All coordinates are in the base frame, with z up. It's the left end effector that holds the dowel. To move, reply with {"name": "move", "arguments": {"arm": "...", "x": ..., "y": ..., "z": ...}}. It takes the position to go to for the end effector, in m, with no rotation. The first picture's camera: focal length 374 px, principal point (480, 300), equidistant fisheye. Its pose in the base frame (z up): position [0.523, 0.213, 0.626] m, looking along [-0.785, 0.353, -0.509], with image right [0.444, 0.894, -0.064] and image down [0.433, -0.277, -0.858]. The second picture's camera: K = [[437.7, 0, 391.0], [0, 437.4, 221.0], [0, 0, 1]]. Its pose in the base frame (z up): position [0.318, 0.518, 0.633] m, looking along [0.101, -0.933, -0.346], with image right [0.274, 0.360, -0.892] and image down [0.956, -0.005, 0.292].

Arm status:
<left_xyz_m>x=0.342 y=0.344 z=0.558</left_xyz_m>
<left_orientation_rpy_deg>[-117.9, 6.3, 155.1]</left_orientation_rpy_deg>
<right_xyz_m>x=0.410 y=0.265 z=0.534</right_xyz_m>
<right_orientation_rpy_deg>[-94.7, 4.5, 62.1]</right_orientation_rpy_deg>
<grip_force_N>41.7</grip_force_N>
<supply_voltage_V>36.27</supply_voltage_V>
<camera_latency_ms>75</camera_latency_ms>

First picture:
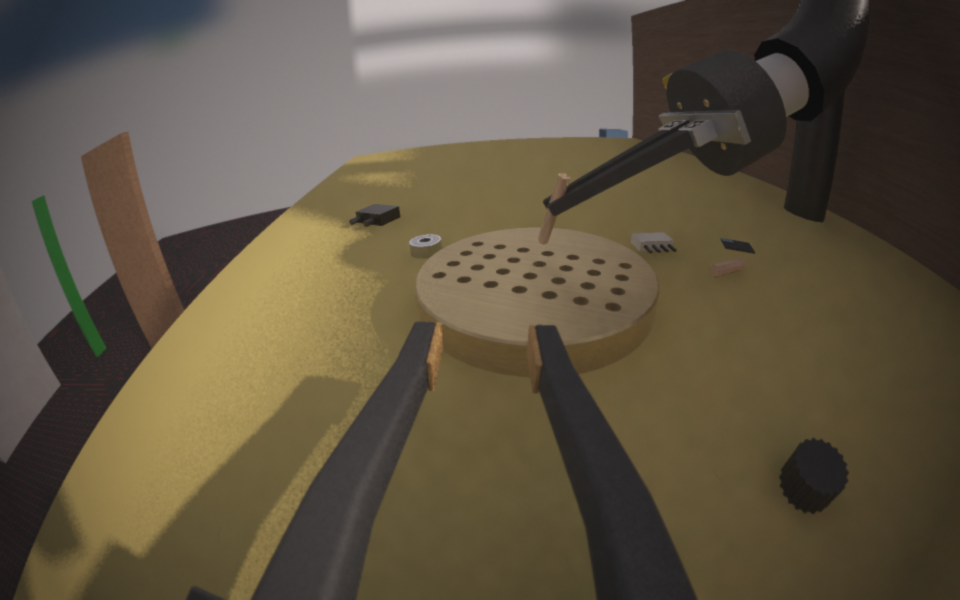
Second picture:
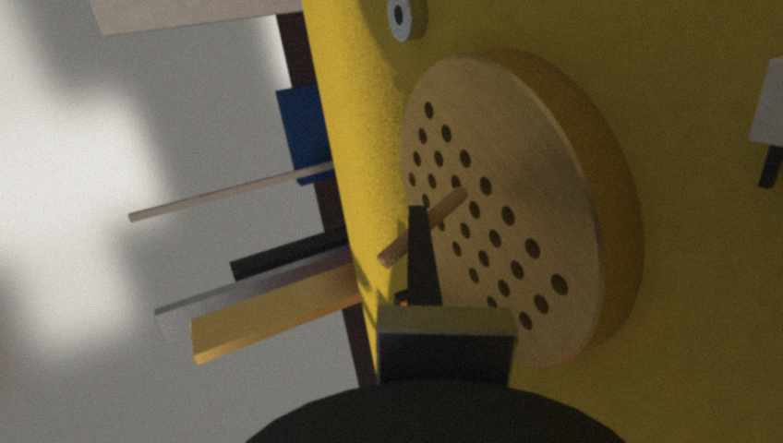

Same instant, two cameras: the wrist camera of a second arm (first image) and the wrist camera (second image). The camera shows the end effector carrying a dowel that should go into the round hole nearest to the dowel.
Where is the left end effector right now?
x=0.342 y=0.344 z=0.558
